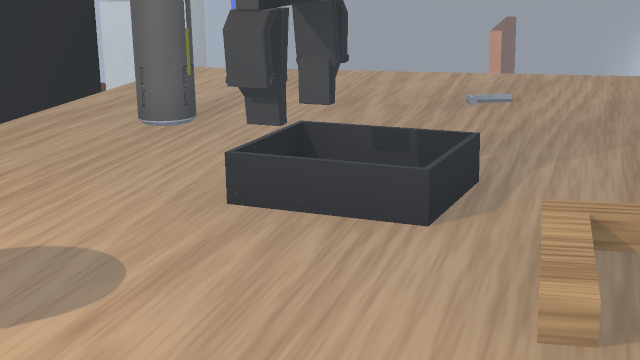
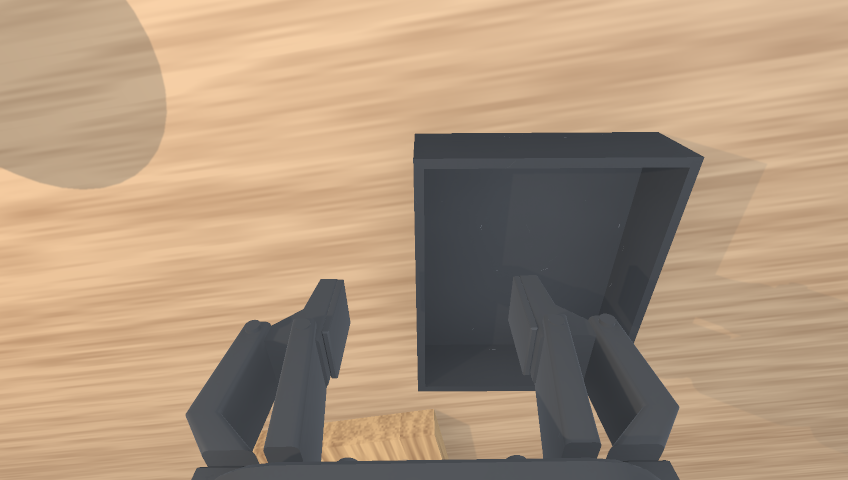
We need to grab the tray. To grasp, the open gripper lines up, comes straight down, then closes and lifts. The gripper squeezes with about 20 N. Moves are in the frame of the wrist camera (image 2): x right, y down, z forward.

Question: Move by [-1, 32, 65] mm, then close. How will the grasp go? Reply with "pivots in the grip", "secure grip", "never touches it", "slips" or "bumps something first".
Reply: secure grip

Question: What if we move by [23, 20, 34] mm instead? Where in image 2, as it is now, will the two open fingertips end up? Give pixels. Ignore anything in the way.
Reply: [411, 332] and [543, 329]

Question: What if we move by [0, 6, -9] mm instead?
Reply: [342, 321] and [515, 318]

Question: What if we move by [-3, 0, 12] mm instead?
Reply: [346, 296] and [497, 294]

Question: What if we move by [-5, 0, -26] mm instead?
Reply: [315, 314] and [514, 311]

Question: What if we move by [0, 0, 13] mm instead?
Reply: [353, 296] and [503, 293]

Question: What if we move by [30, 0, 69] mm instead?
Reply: [426, 281] and [537, 279]
